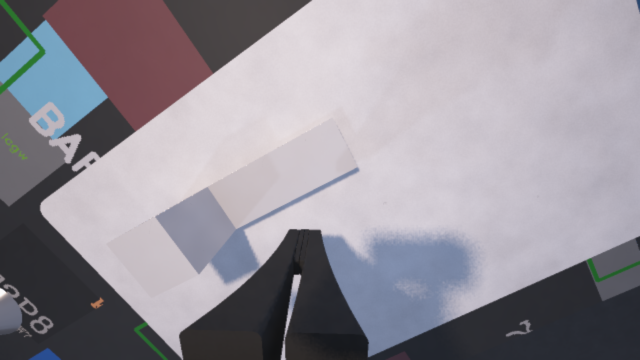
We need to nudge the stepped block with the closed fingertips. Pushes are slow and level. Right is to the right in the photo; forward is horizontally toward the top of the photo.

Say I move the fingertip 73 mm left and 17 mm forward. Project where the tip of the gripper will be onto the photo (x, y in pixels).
(163, 203)

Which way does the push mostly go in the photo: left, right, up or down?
left

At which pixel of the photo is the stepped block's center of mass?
(220, 211)

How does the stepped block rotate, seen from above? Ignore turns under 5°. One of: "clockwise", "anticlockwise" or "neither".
anticlockwise
